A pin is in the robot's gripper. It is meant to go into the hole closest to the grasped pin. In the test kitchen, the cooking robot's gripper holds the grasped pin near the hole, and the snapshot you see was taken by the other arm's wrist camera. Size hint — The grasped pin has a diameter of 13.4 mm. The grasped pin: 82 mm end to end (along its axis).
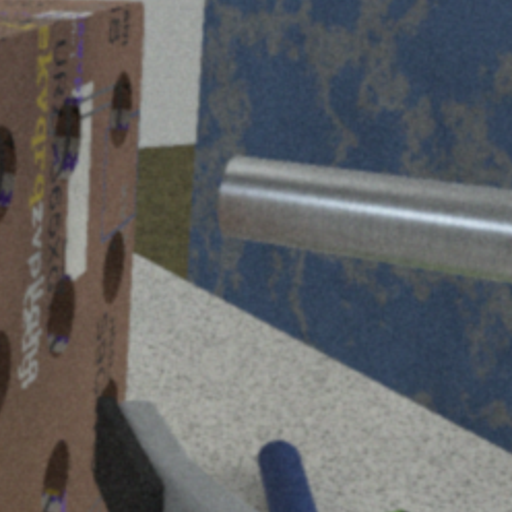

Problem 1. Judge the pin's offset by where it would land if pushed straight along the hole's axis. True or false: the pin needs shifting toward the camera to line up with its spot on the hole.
False

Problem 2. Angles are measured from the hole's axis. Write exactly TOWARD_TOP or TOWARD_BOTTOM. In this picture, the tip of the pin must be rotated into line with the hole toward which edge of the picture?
TOWARD_BOTTOM

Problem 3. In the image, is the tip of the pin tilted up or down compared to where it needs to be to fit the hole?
up

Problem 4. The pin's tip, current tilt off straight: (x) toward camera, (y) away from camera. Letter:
y

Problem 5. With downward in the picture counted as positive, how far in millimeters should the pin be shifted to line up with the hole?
-7.1 mm

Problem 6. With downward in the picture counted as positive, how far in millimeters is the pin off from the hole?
+7.1 mm

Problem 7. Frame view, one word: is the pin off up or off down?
down
